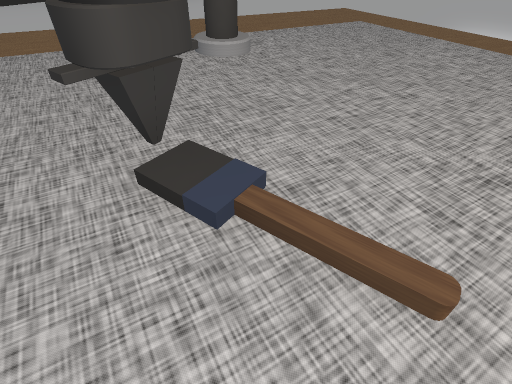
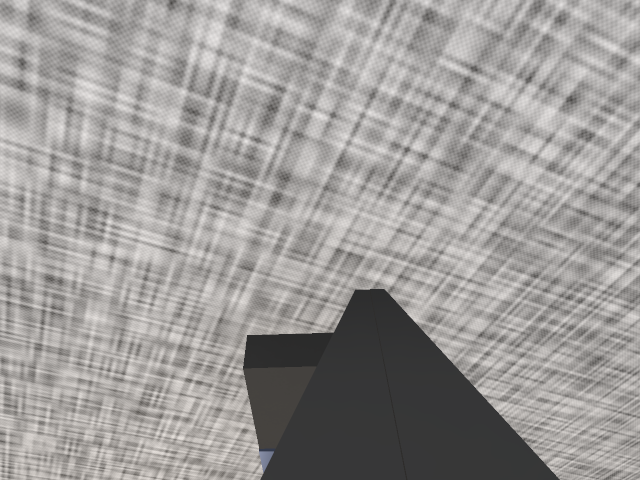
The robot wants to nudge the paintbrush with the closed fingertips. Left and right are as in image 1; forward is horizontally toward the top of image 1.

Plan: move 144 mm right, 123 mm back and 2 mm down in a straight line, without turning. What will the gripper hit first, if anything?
The paintbrush
